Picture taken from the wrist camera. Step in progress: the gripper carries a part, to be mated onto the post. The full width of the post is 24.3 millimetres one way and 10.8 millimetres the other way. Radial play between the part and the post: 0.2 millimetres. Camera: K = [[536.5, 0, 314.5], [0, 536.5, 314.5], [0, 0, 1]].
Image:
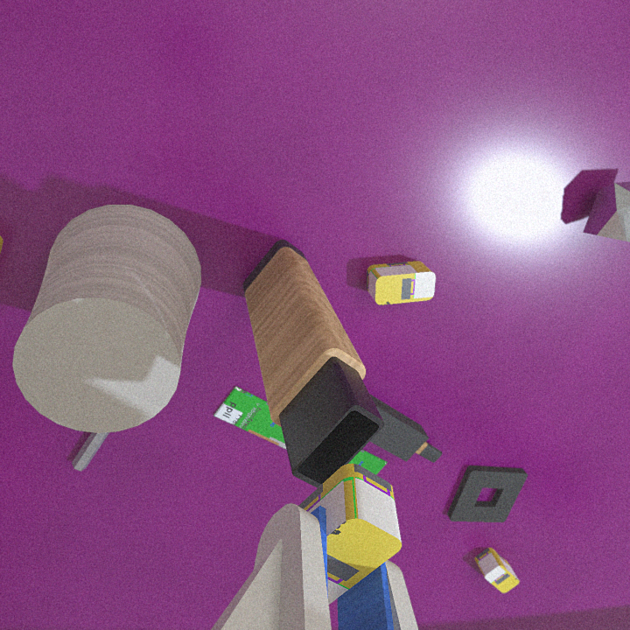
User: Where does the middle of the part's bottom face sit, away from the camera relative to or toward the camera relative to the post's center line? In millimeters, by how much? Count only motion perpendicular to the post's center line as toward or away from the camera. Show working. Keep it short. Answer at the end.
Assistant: Leading end at (333, 508), post at (338, 448)
Gap along the axis ≈ 14.0 mm
Pushed straight on, it lands at (320, 465)
Its miss has a component of 10.0 px away from the camera
Scale that way ≈ 3.14 px/mm
Offset = 10.0 / 3.14 = 3.2 mm
=> Away, 3.2 mm
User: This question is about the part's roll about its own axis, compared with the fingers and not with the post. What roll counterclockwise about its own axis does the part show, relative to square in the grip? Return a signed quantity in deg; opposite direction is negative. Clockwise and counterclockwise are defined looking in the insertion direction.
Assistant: 3
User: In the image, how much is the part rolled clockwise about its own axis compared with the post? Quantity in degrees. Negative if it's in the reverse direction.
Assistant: -3
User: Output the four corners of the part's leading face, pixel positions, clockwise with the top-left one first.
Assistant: (272, 528), (349, 458), (398, 487), (319, 552)
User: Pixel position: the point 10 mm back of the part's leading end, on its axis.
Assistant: (335, 547)
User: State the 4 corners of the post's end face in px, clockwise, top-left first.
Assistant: (355, 402), (387, 423), (322, 490), (289, 473)
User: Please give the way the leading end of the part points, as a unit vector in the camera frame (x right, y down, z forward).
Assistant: [0.00, -0.49, 0.87]
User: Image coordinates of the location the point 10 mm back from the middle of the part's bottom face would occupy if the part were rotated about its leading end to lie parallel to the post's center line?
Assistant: (344, 544)
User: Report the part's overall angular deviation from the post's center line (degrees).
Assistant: 12 degrees
